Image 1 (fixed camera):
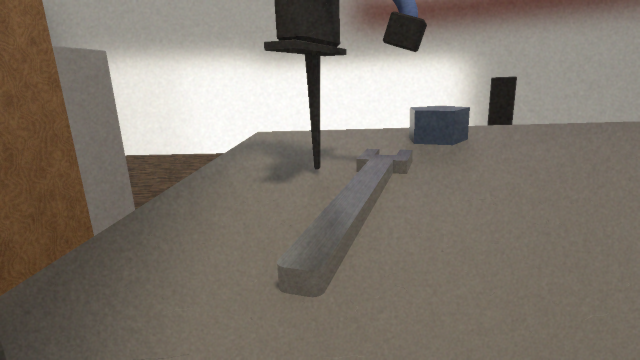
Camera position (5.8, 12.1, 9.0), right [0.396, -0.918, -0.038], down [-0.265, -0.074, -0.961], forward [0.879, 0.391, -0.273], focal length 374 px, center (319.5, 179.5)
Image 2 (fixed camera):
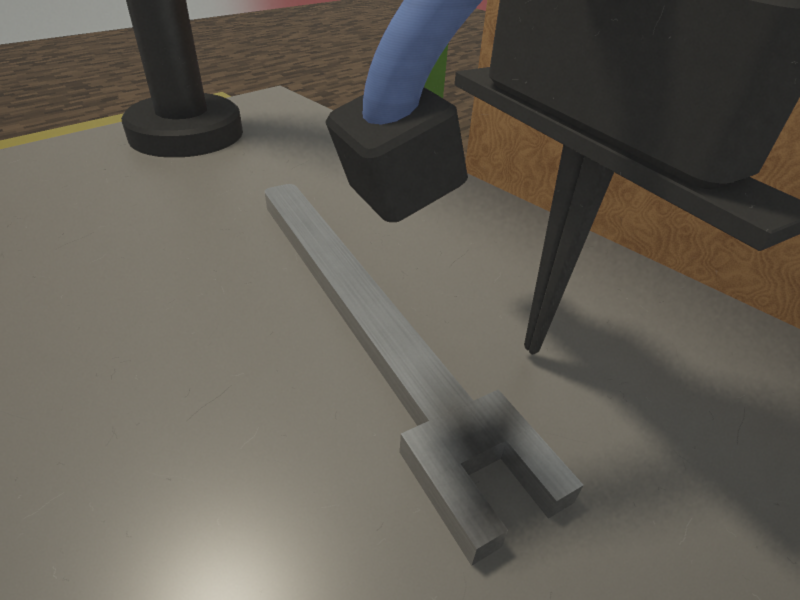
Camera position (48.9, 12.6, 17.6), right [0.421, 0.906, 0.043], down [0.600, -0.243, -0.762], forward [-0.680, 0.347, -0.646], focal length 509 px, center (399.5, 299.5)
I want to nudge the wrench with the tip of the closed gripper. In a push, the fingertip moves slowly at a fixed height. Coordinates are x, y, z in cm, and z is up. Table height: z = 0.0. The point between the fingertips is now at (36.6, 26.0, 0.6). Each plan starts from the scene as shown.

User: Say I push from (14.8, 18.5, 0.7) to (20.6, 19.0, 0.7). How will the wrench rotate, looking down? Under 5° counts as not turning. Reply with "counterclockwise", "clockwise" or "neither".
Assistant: neither

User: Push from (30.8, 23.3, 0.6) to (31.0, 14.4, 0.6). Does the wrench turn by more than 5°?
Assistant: Yes

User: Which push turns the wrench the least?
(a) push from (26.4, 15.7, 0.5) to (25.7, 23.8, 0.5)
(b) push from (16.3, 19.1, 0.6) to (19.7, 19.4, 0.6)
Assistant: (b)

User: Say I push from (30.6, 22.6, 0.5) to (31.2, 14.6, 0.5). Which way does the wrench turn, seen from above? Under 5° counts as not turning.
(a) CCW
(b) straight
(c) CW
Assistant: a

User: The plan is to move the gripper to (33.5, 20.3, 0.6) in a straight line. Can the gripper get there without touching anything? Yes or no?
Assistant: No
